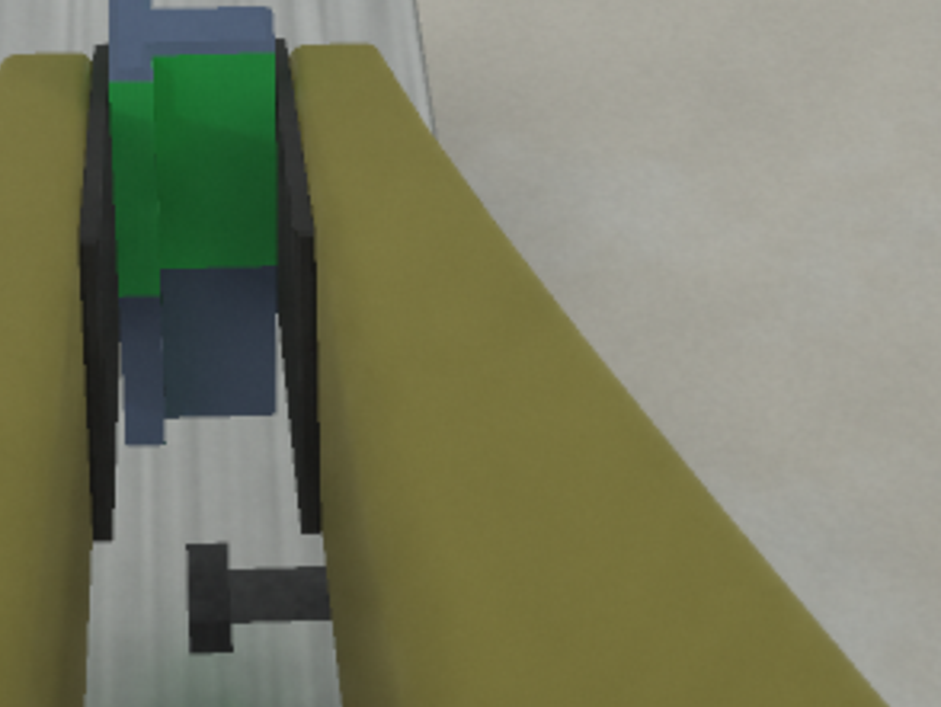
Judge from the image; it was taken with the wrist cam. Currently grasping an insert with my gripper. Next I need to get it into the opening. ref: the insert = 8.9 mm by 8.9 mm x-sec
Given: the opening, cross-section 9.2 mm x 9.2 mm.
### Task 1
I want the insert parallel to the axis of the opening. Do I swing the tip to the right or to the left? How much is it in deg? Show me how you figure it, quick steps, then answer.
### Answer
Tip at (200, 399)
20 mm back along its center line: (194, 128)
If it were straight, that would be at (191, 128)
The difference has a component of 2.2 px to the right
At about 18.14 px/mm, that's 2.2 / 18.14 = 0.1 mm
Its back end leans asin(0.1 / 20) = 0° that way
Final answer: 0 deg

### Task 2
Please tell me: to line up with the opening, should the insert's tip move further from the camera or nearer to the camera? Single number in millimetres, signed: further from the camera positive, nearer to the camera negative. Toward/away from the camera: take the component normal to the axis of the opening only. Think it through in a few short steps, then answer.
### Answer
Tip at (200, 399), opening at (263, 595)
Gap along the axis ≈ 10.7 mm
Pushed straight in, it lands at (204, 528)
Its miss has a component of 67.9 px further from the camera
Scale that way ≈ 11.7 px/mm
Offset = 67.9 / 11.7 = 5.8 mm
Final answer: -5.8

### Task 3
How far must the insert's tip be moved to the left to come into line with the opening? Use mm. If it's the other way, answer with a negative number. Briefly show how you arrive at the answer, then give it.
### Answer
Tip at (200, 399), opening at (263, 595)
Gap along the axis ≈ 10.7 mm
Pushed straight in, it lands at (204, 528)
Its miss has a component of 57.3 px to the left
Scale that way ≈ 16.38 px/mm
Offset = 57.3 / 16.38 = 3.5 mm
Final answer: -3.5

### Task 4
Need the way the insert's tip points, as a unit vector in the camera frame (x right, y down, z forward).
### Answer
[-0.01, 0.79, 0.61]

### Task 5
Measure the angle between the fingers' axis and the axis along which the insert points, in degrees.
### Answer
72
